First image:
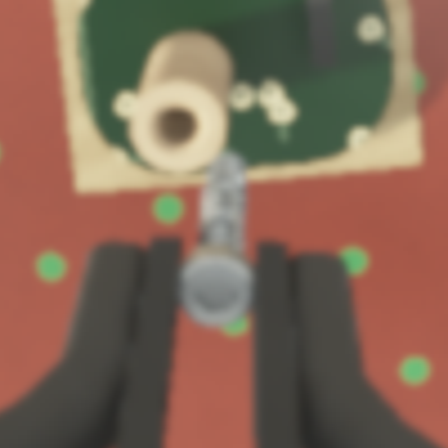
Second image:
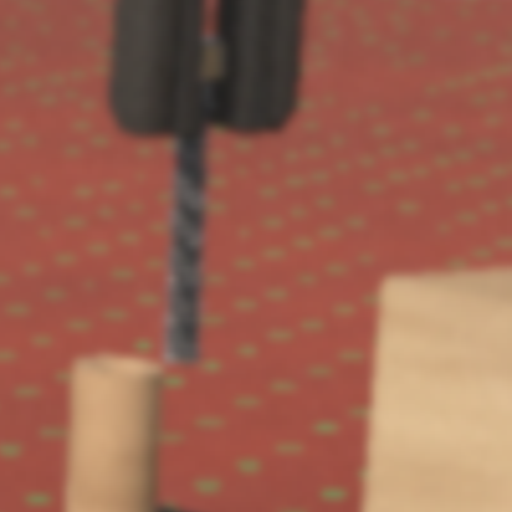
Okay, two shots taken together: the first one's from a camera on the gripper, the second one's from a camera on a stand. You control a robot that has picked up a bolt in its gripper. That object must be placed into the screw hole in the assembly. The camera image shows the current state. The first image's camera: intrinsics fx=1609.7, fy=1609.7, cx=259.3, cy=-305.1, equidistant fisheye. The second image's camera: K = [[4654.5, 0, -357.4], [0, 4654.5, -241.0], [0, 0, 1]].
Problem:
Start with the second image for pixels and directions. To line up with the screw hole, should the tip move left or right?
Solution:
left
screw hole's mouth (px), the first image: [178, 127]
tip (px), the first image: [227, 171]
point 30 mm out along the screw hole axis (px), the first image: [145, 275]
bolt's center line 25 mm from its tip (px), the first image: [216, 294]
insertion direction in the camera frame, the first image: [0.01, -0.02, 1.00]
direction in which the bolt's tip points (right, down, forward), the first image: [0.01, 0.00, 1.00]
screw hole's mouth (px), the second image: [118, 365]
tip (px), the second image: [181, 361]
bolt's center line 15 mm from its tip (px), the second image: [190, 168]
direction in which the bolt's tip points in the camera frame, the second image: [-0.04, 1.00, 0.06]
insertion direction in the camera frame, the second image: [-0.04, 1.00, 0.07]
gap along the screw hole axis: 0.6 mm
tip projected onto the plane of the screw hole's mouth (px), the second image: [181, 369]
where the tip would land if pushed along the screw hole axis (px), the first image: [227, 168]
